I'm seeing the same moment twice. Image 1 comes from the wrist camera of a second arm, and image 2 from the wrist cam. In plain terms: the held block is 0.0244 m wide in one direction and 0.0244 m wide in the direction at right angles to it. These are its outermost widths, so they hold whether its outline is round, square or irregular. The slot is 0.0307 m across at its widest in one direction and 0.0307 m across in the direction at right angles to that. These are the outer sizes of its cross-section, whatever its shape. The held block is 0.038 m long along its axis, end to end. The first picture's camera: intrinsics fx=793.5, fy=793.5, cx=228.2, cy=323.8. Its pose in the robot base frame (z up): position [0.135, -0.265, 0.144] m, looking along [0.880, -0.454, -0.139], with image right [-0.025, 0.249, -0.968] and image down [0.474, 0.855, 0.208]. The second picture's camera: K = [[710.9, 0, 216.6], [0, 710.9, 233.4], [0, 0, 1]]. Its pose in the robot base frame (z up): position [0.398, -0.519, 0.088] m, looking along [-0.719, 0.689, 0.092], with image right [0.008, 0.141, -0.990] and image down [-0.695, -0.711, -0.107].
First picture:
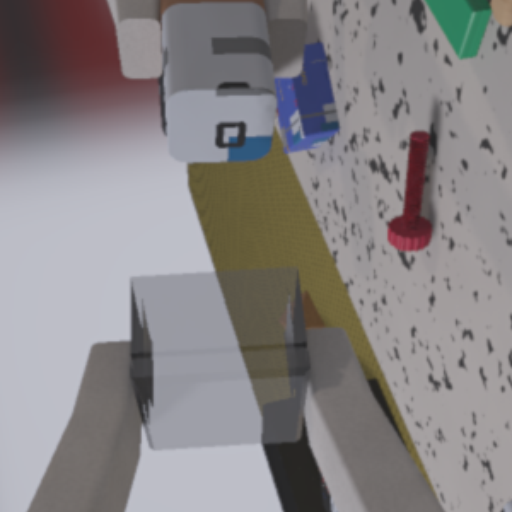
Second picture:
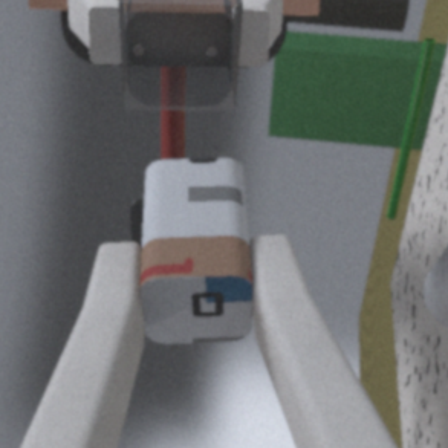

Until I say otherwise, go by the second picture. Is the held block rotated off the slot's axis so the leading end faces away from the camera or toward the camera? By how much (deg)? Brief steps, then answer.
Leading end at (195, 194)
30 mm back along its center line: (197, 284)
If it were straight, that would be at (199, 278)
The difference has a component of 6.9 px away from the camera
At about 3.01 px/mm, that's 6.9 / 3.01 = 2.3 mm
Its tail end leans asin(2.3 / 30) = 4° that way, so its leading end points toward the camera
Answer: Toward, 4°
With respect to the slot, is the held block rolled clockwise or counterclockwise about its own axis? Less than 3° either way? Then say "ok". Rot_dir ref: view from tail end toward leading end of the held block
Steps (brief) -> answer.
Across its leading end, its midline runs from (148, 195) to (242, 192)
Matched to the slot, that would run from (148, 193) to (242, 194)
So it's rolled about 4° counterclockwise
Answer: Counterclockwise
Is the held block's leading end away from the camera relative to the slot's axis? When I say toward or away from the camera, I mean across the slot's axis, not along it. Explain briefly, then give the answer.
The second picture: leading end at (195, 194), slot at (180, 60)
The first picture: leading end at (221, 127), slot at (217, 315)
Let g be the gap along the axis, d the offset away from the second picture's camera, and s the offset to the right in the second picture
s ≈ 2.6 mm
In the second picture it looks 33.7 mm out along the axis: 0.49 g + 0.87 d - 0.01 s = 33.7
In the first picture it looks 42.5 mm out along the axis: 0.85 g + 0.53 d - 0.03 s = 42.5
Solving: g = 40.0 mm, d = 16.3 mm
Answer: Yes
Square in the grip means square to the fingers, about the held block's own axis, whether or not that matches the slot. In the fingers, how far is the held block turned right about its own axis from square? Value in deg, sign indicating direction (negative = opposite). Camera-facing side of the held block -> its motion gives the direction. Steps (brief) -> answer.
Across its leading end, its midline runs from (148, 195) to (242, 192)
Square in the fingers, that would run from (148, 195) to (242, 192)
So it's rolled about 0°
Answer: 0
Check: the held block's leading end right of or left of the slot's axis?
Right
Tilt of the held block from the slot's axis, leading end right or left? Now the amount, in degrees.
Right, 1°
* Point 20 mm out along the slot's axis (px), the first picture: (212, 242)
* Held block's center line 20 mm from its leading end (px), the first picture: (214, 62)
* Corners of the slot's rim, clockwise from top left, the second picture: (123, 7), (237, 10), (231, 107), (128, 105)
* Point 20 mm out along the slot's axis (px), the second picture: (181, 98)
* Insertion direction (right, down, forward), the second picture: [-0.05, -0.68, 0.73]
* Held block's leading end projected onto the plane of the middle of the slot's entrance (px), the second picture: (191, 109)
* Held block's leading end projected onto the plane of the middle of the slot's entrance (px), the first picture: (231, 271)
